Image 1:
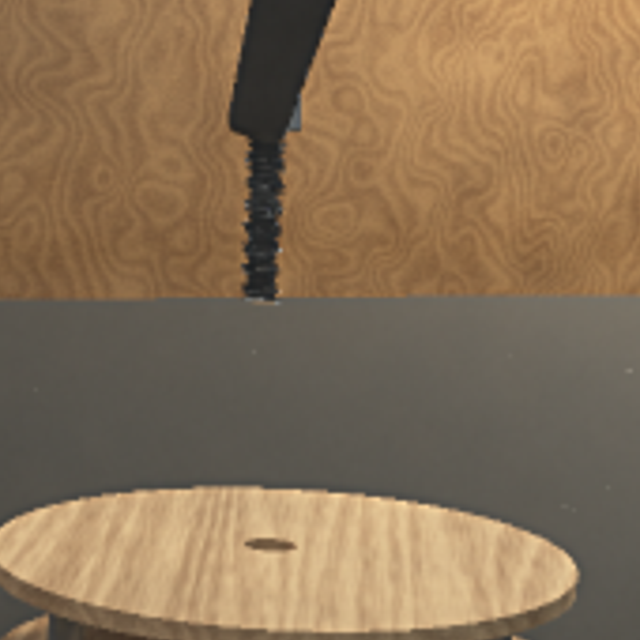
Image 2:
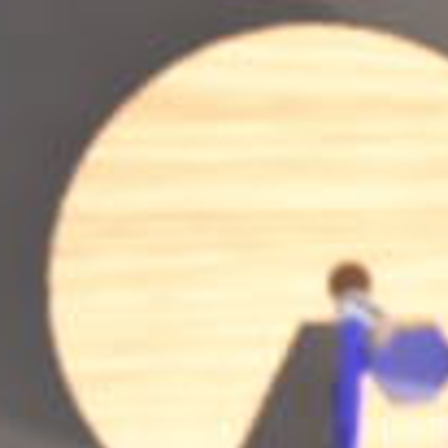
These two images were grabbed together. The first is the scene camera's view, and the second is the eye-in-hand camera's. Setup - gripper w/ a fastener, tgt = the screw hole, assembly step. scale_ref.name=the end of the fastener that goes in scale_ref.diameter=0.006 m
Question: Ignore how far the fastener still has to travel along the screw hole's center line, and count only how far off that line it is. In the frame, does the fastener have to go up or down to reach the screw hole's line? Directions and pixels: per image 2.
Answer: It has to go down in the frame.

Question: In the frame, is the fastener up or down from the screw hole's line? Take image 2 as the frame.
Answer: It's up from the line in the frame.

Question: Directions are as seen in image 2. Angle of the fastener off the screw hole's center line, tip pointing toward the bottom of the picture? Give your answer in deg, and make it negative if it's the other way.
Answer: 1

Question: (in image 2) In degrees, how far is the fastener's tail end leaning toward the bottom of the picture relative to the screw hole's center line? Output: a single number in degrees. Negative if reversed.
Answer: -1

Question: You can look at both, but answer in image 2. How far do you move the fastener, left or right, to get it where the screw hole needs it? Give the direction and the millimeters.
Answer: 2.3 mm right

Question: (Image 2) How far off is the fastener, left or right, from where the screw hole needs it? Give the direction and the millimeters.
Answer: 2.3 mm left

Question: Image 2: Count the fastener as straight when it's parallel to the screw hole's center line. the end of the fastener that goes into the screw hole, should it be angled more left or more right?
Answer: right
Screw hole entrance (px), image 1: (270, 544)
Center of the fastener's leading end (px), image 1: (259, 302)
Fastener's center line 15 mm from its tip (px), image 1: (264, 193)
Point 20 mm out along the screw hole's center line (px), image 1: (277, 407)
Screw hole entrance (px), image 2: (349, 284)
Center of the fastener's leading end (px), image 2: (353, 314)
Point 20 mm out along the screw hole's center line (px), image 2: (361, 311)
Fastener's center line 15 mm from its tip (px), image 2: (383, 339)
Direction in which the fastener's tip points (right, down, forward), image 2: [-0.33, -0.27, 0.90]
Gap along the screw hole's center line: 35.1 mm
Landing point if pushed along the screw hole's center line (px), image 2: (334, 265)
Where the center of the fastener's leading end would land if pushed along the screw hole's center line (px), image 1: (247, 547)

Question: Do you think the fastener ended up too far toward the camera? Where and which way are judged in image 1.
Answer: Yes

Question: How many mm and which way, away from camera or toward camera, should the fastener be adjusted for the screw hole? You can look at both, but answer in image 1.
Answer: 2.2 mm away from the camera.
